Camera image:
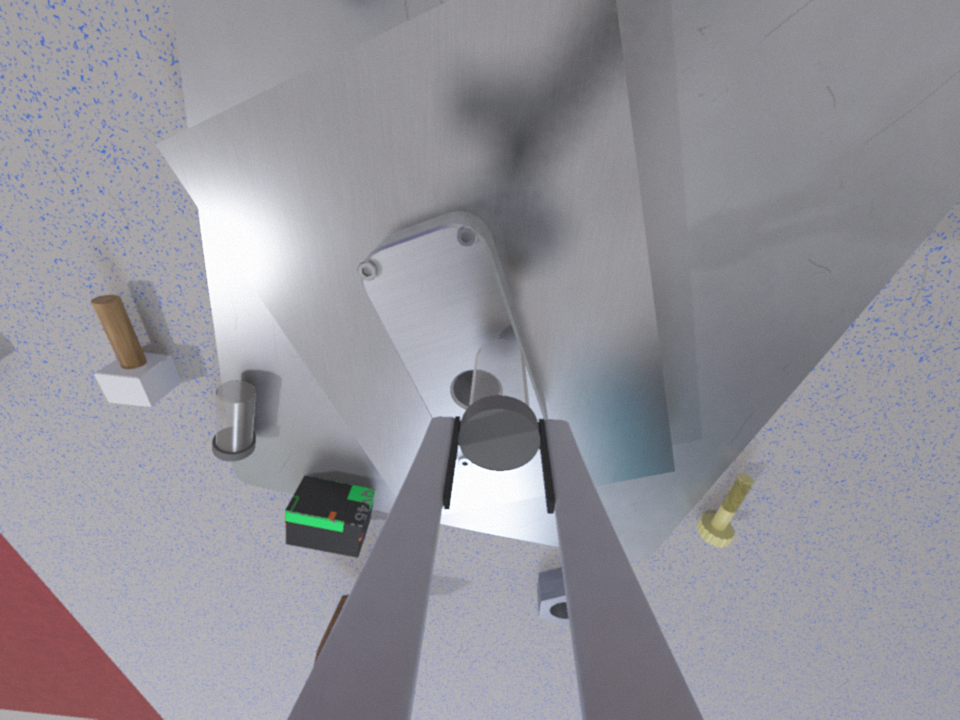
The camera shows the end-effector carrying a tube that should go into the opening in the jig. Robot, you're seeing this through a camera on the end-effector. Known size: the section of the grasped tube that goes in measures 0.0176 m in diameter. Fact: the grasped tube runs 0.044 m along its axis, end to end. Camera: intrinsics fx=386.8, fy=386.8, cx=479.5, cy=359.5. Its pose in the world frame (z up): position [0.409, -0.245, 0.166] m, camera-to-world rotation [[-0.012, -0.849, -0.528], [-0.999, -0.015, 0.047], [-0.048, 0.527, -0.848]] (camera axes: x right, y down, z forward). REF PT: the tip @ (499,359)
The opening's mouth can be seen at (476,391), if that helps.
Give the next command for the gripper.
Swing the tube's tail end 2.6° away from the camera, pivoting on its tip. Shift the tube 8.2 mm left and 20.1 mm away from the camera. Then push it straight in.

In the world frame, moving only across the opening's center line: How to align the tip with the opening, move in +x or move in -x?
-x

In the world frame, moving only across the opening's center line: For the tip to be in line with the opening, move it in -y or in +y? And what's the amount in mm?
+y, 9.2 mm

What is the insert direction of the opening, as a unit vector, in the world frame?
[0.00, 0.00, -1.00]

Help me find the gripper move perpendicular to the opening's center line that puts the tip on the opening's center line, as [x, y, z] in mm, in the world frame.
[-19.7, 9.2, 0.0]

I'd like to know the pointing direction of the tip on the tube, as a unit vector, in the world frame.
[-0.05, 0.00, -1.00]

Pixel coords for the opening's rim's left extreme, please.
(452,390)

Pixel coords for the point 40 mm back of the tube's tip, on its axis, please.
(499,432)

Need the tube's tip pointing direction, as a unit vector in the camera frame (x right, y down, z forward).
[0.05, -0.49, 0.87]

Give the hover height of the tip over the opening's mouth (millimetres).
7.4 mm

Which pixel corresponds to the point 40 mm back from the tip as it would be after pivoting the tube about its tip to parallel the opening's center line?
(499,438)

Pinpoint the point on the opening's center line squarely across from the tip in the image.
(475,402)

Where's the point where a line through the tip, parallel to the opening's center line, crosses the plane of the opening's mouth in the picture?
(499,349)

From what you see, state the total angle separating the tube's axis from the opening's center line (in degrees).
2.6°
